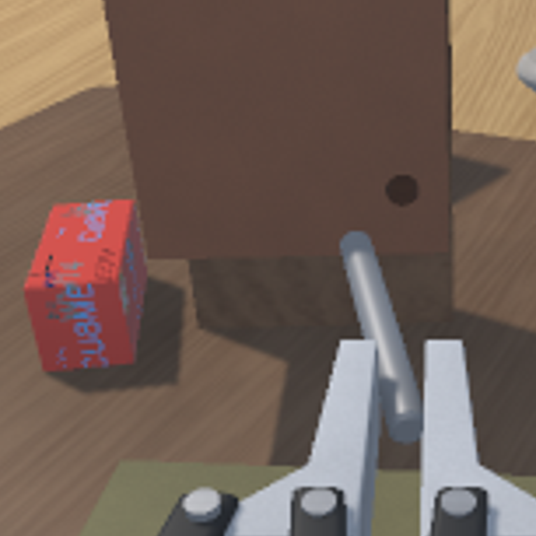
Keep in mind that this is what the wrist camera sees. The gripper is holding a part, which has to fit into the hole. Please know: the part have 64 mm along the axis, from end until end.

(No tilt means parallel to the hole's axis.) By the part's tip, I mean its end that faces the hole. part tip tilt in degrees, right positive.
-10
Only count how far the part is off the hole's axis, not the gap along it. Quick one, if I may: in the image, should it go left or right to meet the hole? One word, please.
right
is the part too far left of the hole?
yes
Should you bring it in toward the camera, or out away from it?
In toward the camera
